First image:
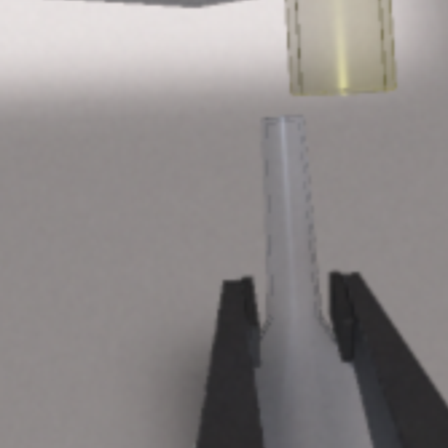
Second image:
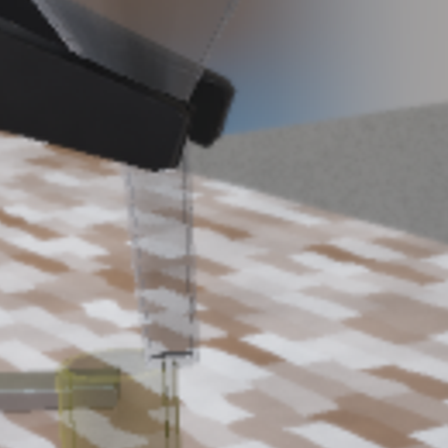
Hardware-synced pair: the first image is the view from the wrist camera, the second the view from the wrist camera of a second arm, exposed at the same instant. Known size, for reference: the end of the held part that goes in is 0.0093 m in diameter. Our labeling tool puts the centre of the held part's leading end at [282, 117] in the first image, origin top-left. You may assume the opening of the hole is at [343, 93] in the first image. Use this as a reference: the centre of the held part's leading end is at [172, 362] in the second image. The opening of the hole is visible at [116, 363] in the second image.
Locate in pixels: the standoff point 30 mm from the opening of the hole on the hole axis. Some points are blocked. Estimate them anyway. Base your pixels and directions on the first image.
[351, 276]
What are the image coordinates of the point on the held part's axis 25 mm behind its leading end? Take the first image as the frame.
[291, 262]
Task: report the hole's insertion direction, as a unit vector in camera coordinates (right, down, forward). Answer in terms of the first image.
[-0.05, -1.00, 0.05]
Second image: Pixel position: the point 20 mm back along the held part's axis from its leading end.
[160, 216]
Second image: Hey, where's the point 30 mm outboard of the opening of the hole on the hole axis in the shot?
[103, 153]
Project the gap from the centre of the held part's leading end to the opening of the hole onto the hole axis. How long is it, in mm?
3.3 mm
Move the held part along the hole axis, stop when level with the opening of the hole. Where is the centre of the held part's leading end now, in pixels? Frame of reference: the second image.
[173, 385]
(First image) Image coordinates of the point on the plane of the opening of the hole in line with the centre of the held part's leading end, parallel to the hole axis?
[281, 98]
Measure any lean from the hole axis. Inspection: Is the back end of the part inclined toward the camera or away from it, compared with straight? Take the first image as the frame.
The back end is inclined 2° toward the camera.
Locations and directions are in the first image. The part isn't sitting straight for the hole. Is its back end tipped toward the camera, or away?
Toward
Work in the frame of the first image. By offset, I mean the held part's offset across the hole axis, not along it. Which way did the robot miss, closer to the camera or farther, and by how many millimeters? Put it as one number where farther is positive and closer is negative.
+10.4 mm
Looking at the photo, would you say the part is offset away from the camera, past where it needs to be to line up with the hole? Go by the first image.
Yes
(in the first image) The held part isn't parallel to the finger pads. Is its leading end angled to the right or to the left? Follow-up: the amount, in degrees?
1 degree left
